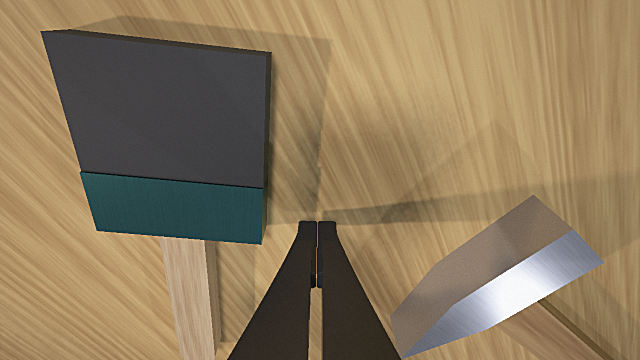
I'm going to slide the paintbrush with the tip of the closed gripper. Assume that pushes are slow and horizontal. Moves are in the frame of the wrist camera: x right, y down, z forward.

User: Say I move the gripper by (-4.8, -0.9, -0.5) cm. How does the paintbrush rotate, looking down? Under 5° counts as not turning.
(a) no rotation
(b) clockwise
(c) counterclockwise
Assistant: a

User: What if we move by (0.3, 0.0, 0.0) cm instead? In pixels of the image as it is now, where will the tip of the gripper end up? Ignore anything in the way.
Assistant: (324, 227)

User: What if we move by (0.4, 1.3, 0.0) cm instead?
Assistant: (326, 258)

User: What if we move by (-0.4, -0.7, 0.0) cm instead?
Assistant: (308, 210)

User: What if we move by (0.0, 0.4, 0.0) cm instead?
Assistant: (317, 236)

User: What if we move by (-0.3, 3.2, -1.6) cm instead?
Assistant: (310, 320)
